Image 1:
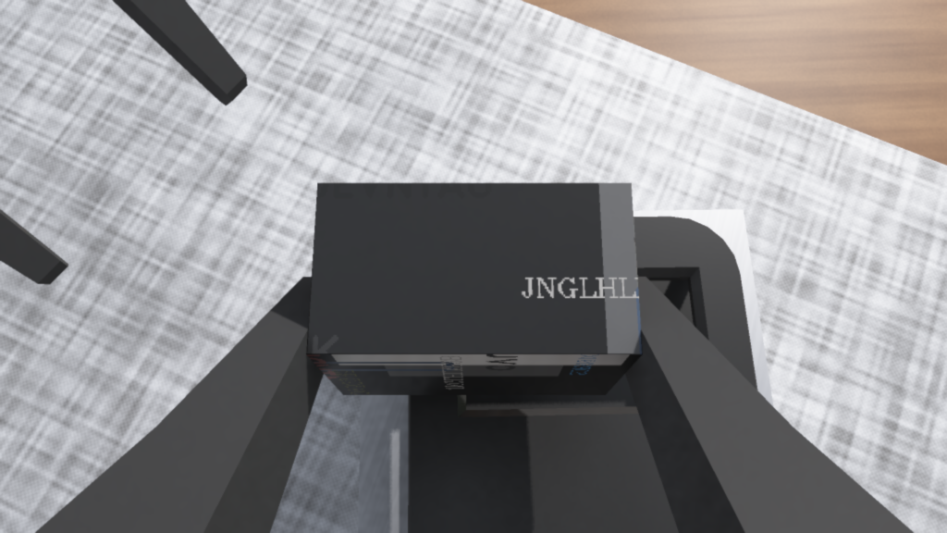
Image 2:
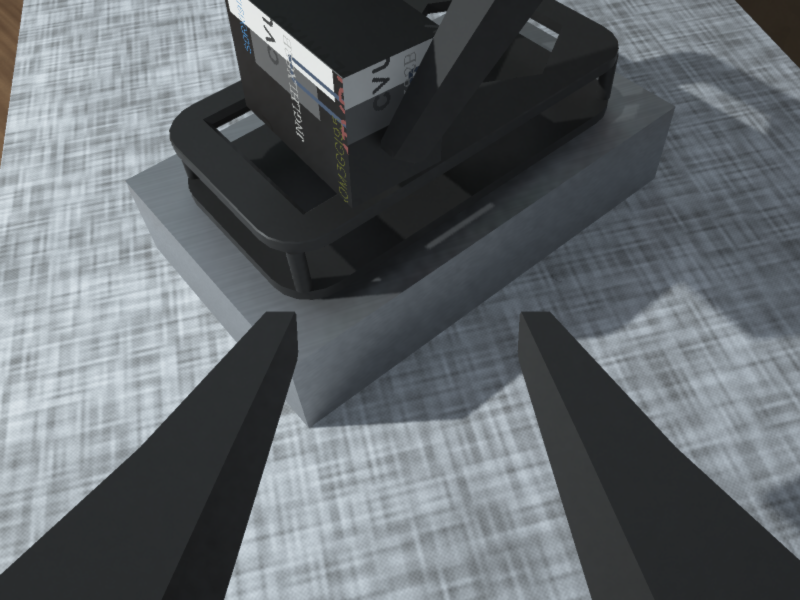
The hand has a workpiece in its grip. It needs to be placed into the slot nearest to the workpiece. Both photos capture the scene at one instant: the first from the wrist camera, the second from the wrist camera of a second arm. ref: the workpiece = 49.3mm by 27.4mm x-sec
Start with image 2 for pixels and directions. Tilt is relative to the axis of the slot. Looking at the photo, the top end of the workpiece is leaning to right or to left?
right
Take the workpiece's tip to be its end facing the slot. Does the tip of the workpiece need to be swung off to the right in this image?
Yes.
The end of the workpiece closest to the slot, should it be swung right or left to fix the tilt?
It should be swung right.
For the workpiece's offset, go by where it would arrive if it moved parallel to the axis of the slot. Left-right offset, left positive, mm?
-12.3 mm
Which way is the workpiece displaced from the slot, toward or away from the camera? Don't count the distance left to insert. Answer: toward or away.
toward
